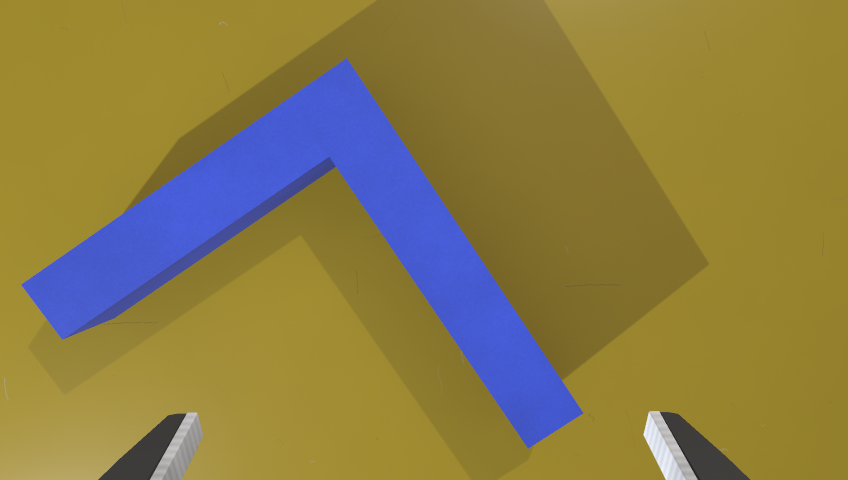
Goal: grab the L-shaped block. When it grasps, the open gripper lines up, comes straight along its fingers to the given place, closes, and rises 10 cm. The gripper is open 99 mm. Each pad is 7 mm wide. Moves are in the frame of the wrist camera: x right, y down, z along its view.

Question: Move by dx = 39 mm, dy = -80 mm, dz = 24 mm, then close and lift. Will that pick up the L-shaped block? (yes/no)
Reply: no

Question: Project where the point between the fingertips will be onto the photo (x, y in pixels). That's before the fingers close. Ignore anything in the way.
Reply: (568, 93)
